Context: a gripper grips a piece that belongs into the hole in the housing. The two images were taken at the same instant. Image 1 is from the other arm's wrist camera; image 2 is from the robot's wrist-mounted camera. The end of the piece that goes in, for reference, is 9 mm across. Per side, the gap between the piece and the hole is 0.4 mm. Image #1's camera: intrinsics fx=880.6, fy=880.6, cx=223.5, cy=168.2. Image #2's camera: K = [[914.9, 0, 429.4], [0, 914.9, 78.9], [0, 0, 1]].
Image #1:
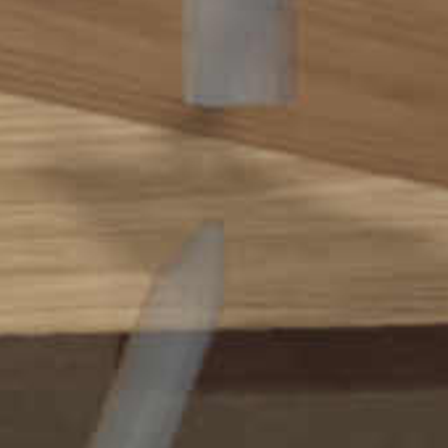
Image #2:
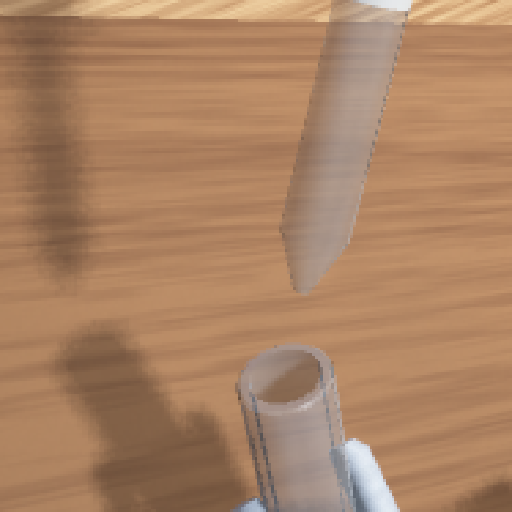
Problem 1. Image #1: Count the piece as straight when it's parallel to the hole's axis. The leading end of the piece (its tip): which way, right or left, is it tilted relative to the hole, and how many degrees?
Right, 22°
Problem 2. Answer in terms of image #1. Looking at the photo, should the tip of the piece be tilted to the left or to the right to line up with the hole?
To the left.
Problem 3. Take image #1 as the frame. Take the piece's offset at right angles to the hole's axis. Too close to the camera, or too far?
Too close.
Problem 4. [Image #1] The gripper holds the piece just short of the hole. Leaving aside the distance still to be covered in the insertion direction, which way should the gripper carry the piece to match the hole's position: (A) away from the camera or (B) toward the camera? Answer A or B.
A
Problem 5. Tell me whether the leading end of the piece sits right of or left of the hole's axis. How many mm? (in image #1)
Left, 3 mm
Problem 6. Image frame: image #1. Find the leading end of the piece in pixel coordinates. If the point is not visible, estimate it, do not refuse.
x=214, y=222
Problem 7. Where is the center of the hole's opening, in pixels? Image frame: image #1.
x=240, y=101
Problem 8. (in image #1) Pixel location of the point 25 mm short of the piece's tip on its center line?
x=142, y=412
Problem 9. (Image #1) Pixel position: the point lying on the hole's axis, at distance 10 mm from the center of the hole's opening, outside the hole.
x=242, y=184
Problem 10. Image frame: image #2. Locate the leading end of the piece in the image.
x=301, y=289
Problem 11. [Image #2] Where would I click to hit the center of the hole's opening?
x=285, y=376
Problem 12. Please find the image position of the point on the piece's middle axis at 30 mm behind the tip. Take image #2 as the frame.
x=355, y=70
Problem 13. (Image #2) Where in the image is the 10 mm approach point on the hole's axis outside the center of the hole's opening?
x=274, y=319
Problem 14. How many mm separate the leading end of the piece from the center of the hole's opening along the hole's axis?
14 mm
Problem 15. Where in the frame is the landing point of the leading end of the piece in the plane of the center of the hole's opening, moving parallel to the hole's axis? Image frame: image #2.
x=315, y=371
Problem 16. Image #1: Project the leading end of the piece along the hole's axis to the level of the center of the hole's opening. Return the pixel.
x=211, y=103
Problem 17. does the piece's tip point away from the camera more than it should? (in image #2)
no
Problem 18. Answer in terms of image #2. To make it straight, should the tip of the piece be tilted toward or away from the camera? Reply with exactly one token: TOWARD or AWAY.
AWAY
